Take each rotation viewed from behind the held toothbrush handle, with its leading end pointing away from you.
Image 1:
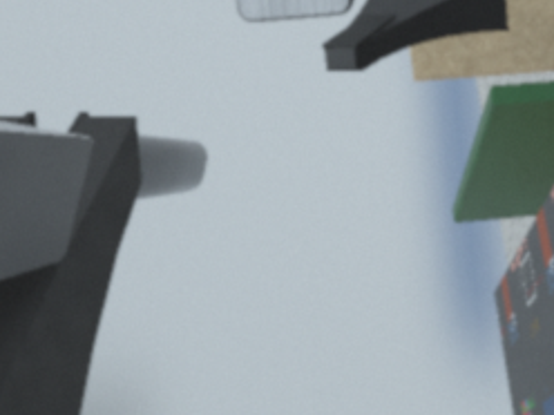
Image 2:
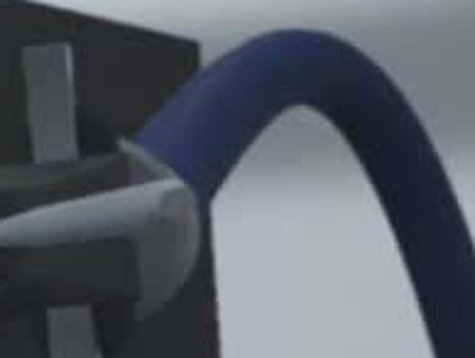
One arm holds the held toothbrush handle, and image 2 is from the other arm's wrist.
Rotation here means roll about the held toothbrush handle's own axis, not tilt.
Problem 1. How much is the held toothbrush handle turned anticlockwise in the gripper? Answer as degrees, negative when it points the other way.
-9
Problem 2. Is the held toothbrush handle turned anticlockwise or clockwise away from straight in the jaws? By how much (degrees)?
clockwise, 9°
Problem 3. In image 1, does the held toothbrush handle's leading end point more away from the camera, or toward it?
away
